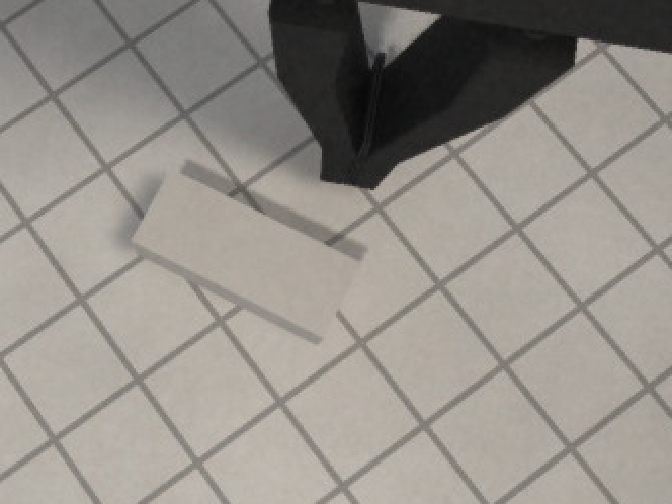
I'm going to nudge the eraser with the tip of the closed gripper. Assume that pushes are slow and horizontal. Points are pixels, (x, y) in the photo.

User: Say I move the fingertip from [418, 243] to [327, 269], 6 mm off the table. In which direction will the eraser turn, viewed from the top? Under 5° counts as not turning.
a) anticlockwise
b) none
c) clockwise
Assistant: c

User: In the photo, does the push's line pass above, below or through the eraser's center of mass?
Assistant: Below it

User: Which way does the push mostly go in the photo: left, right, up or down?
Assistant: left
